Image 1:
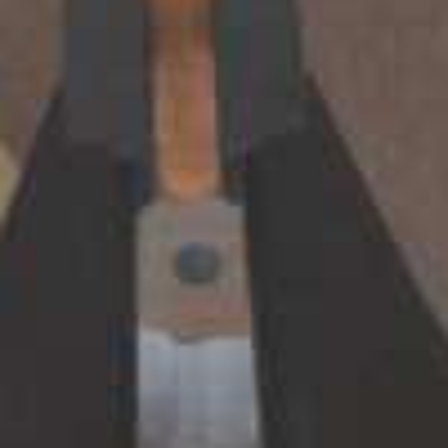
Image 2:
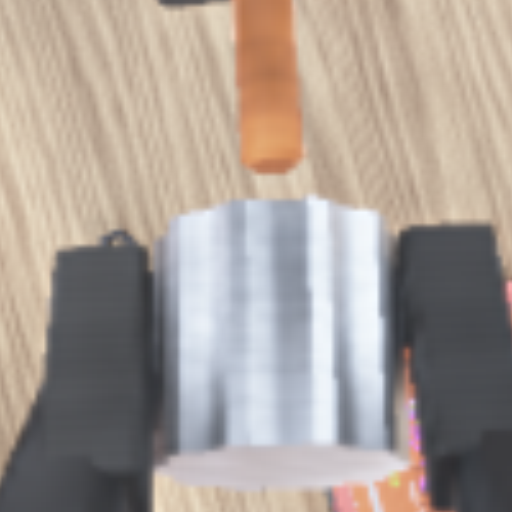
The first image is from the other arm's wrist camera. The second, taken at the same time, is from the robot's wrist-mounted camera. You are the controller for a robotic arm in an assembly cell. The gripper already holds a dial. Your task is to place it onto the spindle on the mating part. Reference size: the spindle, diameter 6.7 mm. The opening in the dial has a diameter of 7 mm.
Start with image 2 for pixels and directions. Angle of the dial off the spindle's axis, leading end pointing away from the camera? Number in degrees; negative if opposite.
1

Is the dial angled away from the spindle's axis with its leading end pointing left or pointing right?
right

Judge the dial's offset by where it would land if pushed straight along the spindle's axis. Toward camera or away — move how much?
5 mm away from the camera.

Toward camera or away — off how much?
5 mm toward the camera.
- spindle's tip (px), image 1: (190, 183)
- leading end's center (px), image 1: (198, 265)
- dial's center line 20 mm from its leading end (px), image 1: (198, 364)
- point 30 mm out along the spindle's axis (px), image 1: (199, 331)
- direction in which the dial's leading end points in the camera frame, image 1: [-0.01, -0.82, -0.58]
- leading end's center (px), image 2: (276, 241)
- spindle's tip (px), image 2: (272, 166)
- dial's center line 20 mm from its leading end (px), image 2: (280, 439)
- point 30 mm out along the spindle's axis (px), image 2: (290, 448)
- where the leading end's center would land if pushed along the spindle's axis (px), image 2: (270, 149)
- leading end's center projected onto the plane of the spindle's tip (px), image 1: (195, 211)

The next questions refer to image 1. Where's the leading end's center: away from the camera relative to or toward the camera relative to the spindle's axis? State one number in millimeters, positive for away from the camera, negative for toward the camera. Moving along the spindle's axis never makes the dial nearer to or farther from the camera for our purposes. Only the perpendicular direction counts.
-5

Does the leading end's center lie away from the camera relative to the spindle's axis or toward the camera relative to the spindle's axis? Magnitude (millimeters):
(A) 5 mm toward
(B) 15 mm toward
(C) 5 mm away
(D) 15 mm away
A

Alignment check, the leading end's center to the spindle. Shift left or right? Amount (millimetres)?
0 mm

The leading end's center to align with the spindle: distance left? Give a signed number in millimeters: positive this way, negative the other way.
0
